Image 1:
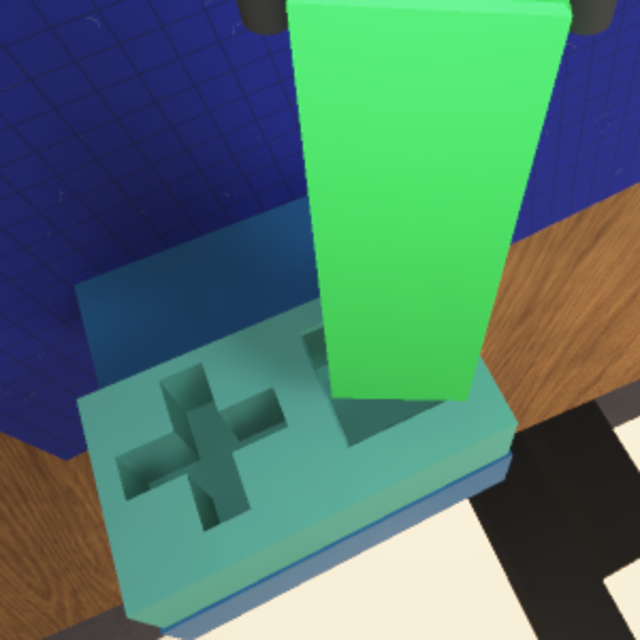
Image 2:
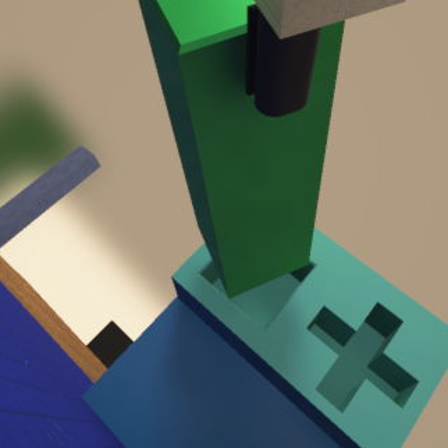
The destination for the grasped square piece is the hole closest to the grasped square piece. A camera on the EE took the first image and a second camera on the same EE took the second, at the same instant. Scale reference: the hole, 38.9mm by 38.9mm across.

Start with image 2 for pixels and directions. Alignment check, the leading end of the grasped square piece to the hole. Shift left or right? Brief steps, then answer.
Tip at [251, 246], hole at [257, 269]
Gap along the axis ≈ 14.5 mm
Pushed straight in, it lands at [250, 258]
Its miss has a component of 7.8 px left
Scale that way ≈ 2.09 px/mm
Offset = 7.8 / 2.09 = 3.7 mm
Answer: Right

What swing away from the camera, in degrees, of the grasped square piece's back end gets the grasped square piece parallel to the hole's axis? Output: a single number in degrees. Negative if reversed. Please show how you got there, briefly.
Tip at [251, 246]
50 mm back along its center line: [246, 186]
If it were straight, that would be at [255, 191]
The difference has a component of 3.8 px farther from the camera
At about 2.33 px/mm, that's 3.8 / 2.33 = 1.6 mm
Its back end leans asin(1.6 / 50) = 2° that way, so its tip points closer to the camera
Answer: -2

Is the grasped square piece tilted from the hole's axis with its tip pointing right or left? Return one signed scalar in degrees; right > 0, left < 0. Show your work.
Tip at [251, 246]
50 mm back along its center line: [246, 186]
If it were straight, that would be at [255, 191]
The difference has a component of 8.6 px left
At about 2.7 px/mm, that's 8.6 / 2.7 = 3.2 mm
Its back end leans asin(3.2 / 50) = 4° that way, so its tip points right
Answer: 4

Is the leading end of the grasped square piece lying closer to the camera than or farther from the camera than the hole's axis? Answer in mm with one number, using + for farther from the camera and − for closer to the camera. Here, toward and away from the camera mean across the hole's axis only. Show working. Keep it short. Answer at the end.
Image 2: tip at [251, 246], hole at [257, 269]
Image 1: tip at [401, 339], hole at [381, 360]
Let g be the gap along the axis, d the offset away from image 2's camera, and s the offset to the right in image 2
s ≈ -3.7 mm
In image 2 it looks 10.1 mm out along the axis: 0.36 g + 0.93 d + 0.02 s = 10.1
In image 1 it looks 5.2 mm out along the axis: 0.38 g - 0.56 d - 0.73 s = 5.2
Solving: g = 14.5 mm, d = 5.3 mm
Answer: 5.3

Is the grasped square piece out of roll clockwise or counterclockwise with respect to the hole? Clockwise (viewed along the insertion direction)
Clockwise
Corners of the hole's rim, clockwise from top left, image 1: [301, 334], [411, 287], [465, 388], [348, 444]
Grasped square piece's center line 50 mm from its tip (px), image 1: [407, 248]
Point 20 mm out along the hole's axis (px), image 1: [378, 334]
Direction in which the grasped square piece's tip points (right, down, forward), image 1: [-0.06, 0.58, 0.81]
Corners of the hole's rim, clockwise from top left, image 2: [252, 217], [315, 265], [263, 328], [199, 273]
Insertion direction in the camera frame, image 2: [0.00, 0.55, 0.83]
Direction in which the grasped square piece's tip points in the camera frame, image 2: [0.06, 0.58, 0.81]
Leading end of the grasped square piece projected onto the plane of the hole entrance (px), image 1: [402, 358]
